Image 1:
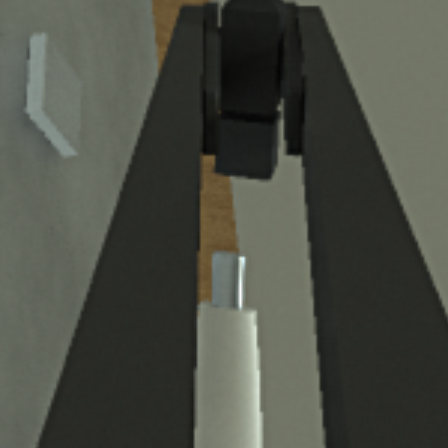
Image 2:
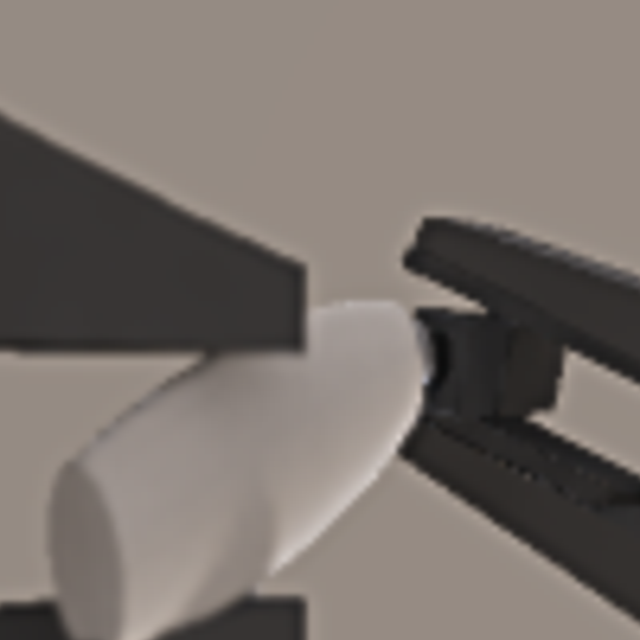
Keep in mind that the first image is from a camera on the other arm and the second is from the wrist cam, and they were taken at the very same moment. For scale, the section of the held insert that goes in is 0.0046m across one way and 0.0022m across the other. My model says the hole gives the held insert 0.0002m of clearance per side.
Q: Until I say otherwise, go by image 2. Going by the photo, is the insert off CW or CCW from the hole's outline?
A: It's off 18° CCW.
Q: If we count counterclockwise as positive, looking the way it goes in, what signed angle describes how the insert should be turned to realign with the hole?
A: -18°
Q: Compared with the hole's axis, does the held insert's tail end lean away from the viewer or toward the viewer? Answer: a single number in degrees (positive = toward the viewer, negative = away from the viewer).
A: 12
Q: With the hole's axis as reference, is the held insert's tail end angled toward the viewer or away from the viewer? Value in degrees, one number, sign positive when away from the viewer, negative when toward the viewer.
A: -12
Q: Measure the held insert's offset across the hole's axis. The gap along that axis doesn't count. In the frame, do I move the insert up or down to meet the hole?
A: down
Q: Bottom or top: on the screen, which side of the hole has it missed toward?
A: top
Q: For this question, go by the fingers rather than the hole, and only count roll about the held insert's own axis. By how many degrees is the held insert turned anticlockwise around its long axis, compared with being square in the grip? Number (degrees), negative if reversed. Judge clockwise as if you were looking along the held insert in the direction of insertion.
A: 7
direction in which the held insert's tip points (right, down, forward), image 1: [0.03, -1.00, -0.05]
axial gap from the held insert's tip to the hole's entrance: 11 mm
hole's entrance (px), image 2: [434, 362]
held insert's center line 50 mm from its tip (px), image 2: [257, 454]
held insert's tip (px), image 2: [417, 351]
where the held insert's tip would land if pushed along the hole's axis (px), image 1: [232, 178]
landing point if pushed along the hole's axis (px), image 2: [470, 352]
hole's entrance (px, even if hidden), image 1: [245, 171]
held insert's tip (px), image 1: [228, 253]
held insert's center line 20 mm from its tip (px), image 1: [224, 404]
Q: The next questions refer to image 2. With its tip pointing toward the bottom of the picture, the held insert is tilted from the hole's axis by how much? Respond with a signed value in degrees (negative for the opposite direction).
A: -6
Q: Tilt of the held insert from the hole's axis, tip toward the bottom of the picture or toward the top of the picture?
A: up
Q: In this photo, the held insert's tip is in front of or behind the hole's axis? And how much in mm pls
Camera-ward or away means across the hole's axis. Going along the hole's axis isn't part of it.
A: in front, 3 mm
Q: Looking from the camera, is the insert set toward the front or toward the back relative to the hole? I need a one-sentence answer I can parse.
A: It is set toward the front.
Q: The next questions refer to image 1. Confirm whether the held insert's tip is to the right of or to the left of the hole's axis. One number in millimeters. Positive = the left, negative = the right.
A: 2
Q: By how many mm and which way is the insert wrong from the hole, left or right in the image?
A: 2 mm left
